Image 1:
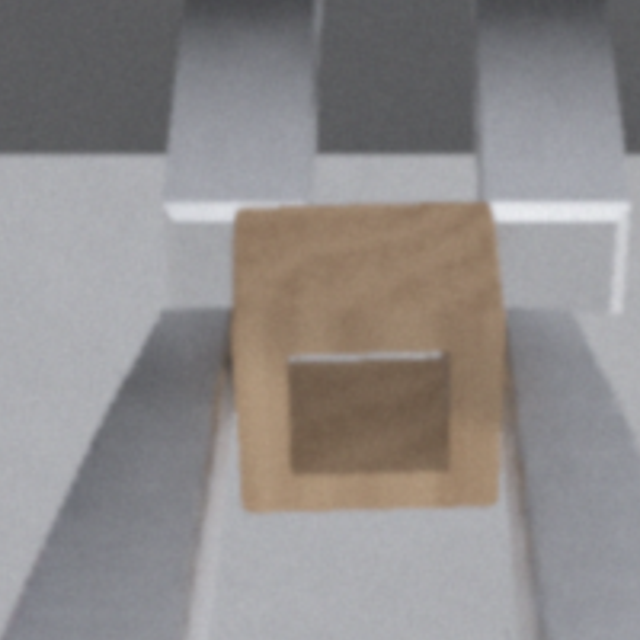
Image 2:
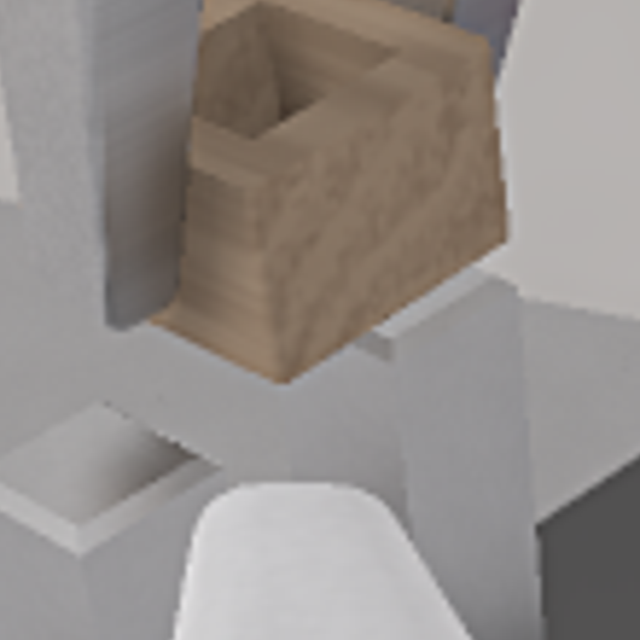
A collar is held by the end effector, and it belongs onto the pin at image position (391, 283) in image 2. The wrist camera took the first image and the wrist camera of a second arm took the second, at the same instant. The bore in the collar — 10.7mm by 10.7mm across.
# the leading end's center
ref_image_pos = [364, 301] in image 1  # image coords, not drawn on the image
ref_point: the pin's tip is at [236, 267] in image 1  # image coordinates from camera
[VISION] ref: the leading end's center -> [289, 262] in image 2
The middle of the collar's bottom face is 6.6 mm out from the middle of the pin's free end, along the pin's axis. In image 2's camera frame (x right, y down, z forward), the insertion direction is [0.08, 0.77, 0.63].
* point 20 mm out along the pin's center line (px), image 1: [222, 457]
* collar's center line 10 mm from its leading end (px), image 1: [368, 397]
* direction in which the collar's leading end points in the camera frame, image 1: [-0.04, -0.66, 0.75]
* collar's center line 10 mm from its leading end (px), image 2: [262, 97]
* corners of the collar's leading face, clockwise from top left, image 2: [63, 285], [295, 147], [517, 239], [282, 391]
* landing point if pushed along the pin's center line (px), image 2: [303, 366]
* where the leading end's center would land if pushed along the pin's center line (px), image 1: [365, 241]
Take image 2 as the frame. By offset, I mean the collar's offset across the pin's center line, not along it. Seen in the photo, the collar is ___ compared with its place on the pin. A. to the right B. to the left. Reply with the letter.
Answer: B
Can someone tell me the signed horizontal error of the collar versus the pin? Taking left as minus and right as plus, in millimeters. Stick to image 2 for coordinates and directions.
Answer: -5.5 mm
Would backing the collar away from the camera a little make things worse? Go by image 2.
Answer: No
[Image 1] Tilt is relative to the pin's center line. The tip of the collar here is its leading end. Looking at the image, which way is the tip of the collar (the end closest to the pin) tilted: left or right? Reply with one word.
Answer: left
